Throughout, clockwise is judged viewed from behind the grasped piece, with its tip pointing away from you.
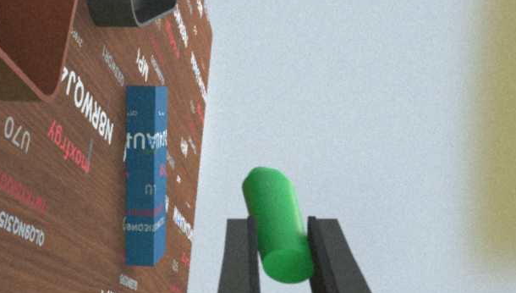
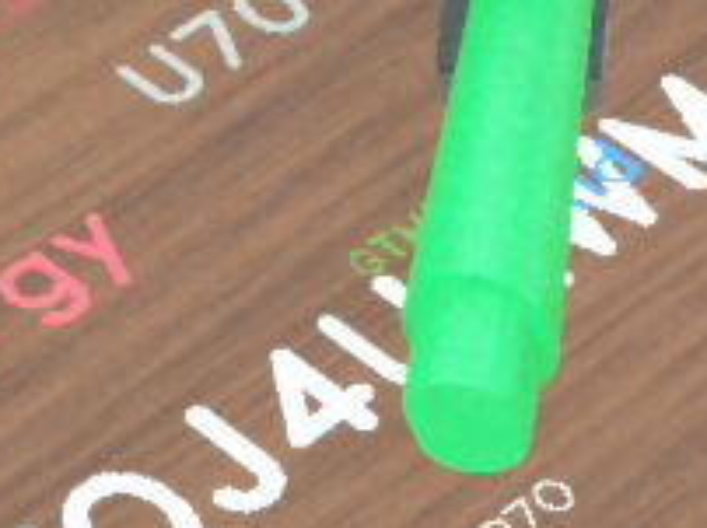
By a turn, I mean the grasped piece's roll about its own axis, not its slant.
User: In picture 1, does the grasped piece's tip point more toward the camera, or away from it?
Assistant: away

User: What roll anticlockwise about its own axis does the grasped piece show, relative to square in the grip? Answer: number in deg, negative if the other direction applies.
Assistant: -14

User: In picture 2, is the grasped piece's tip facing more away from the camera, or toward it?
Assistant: toward

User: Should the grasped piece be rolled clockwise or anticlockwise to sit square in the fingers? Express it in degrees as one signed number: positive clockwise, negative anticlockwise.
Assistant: -14
